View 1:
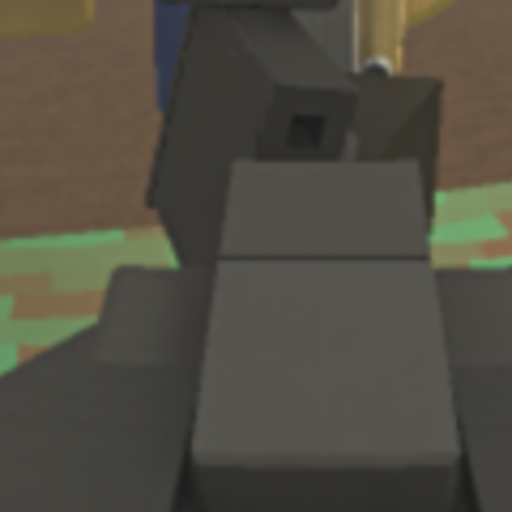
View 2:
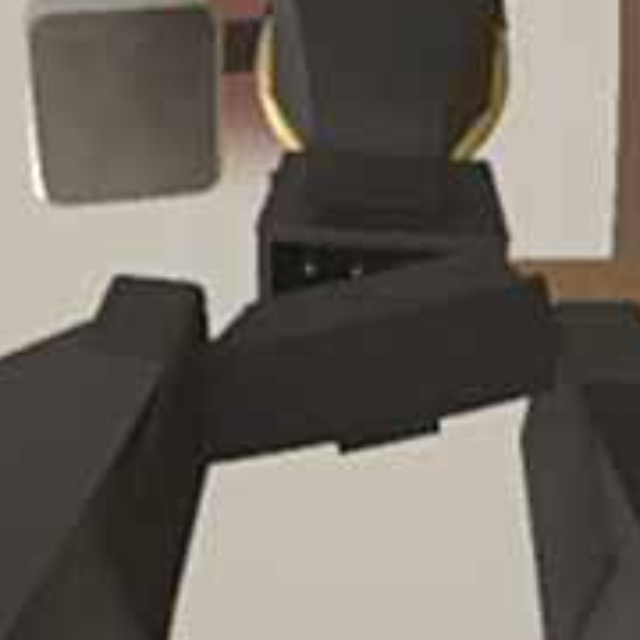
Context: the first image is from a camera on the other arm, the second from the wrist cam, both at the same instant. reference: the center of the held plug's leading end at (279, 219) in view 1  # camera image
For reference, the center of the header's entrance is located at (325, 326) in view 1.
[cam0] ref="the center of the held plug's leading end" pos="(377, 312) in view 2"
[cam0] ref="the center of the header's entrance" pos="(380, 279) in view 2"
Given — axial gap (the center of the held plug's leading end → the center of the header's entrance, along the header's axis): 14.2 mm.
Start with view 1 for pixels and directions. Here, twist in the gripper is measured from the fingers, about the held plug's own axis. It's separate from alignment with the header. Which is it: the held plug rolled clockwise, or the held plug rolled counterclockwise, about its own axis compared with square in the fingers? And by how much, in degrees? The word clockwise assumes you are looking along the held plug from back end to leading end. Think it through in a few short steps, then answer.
Across its leading end, its midline runs from (235, 217) to (322, 221)
Square in the fingers, that would run from (234, 229) to (323, 209)
So it's rolled about 17° counterclockwise
So: Counterclockwise, 17 degrees

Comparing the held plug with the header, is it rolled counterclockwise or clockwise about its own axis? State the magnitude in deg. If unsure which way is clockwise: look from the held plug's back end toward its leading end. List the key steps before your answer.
Across its leading end, its midline runs from (235, 217) to (322, 221)
Matched to the header, that would run from (234, 229) to (323, 209)
So it's rolled about 17° counterclockwise
So: Counterclockwise, 17 degrees

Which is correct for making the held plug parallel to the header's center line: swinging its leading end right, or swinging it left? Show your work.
Leading end at (279, 219)
20 mm back along its center line: (219, 116)
If it were straight, that would be at (287, 110)
The difference has a component of 67.1 px left
At about 9.3 px/mm, that's 67.1 / 9.3 = 7.2 mm
Its back end leans asin(7.2 / 20) = 21° that way, so its leading end points right
So: Left

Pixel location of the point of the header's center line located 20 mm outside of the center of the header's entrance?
(325, 184)

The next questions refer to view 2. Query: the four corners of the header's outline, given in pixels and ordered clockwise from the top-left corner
(269, 240), (495, 252), (487, 314), (270, 302)

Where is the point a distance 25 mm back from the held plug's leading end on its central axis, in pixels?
(372, 378)

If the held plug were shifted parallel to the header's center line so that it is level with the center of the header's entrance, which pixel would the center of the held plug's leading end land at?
(381, 250)

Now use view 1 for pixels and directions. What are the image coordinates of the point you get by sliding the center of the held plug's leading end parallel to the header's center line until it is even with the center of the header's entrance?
(272, 324)

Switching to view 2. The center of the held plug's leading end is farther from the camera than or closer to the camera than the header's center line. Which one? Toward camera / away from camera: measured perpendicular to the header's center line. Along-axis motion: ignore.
Closer
